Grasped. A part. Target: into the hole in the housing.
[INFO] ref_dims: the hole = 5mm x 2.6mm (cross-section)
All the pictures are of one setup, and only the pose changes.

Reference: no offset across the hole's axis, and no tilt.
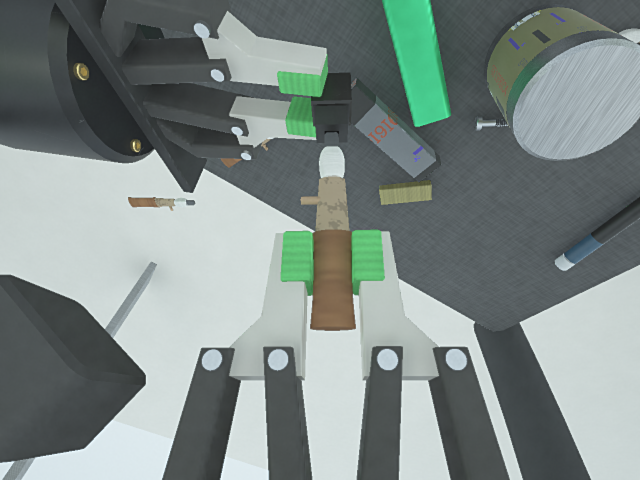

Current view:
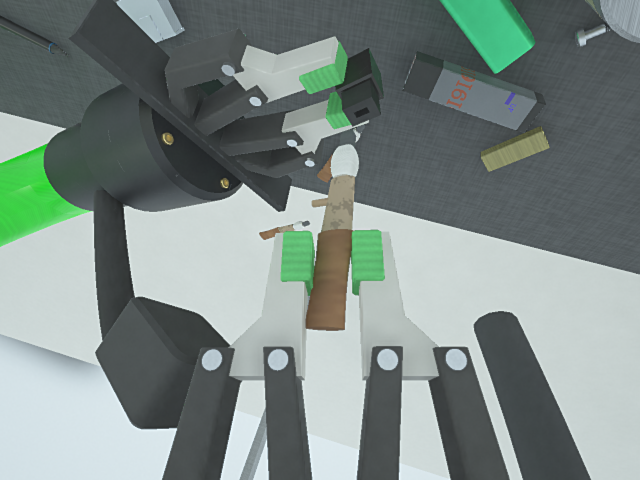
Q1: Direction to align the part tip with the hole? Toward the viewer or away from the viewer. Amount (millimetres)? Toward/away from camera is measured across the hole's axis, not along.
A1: 1 mm toward
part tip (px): (348,132)

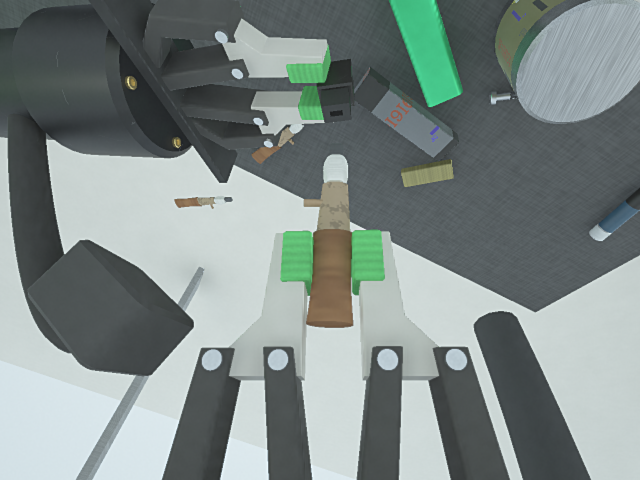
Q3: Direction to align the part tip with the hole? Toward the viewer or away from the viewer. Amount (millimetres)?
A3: 5 mm away
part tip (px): (336,145)

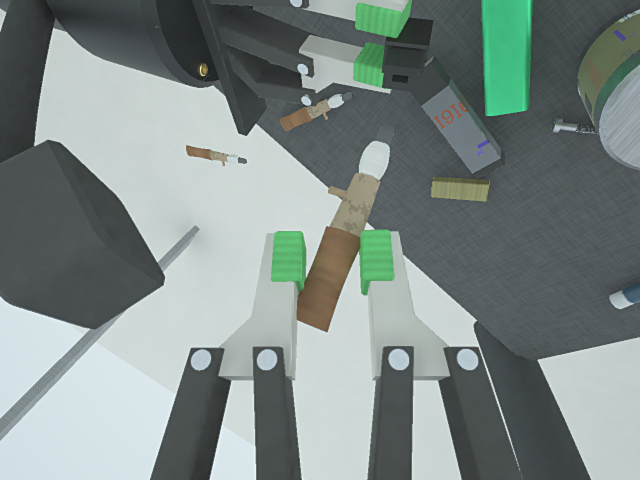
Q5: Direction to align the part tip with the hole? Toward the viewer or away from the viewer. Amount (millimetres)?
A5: 6 mm toward
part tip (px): (388,127)

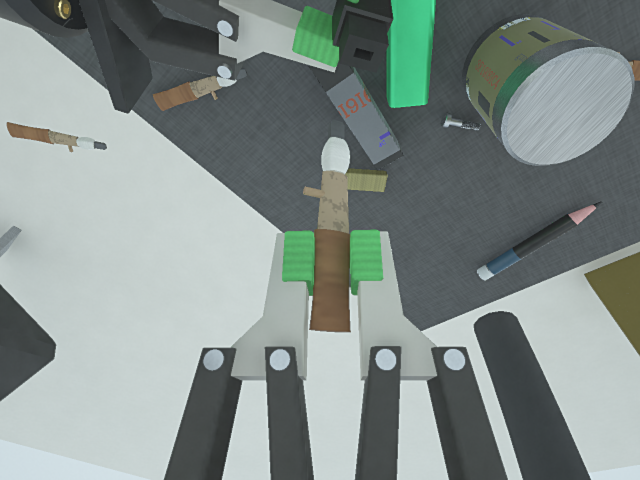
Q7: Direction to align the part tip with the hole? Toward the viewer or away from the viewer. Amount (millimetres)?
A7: 22 mm toward
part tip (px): (336,122)

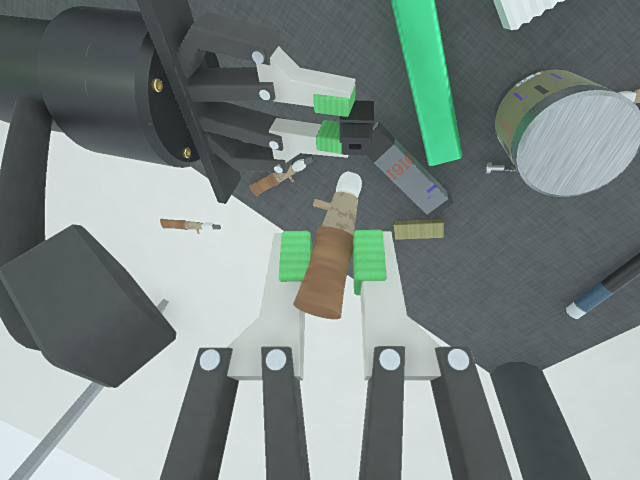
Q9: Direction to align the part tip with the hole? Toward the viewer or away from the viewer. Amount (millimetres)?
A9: 2 mm away
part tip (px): (353,167)

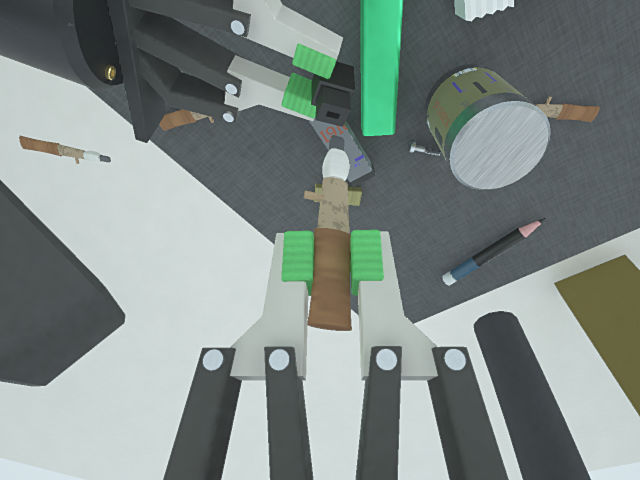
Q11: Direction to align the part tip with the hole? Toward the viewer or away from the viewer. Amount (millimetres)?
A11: 3 mm away
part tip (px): (336,137)

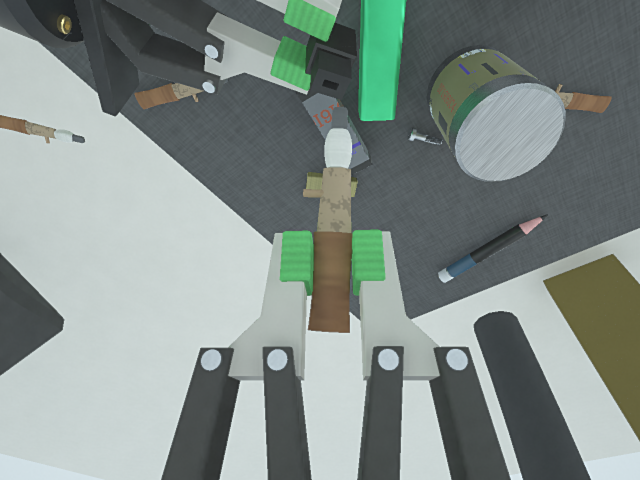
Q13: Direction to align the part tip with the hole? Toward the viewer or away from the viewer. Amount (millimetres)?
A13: 0 mm
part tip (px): (340,108)
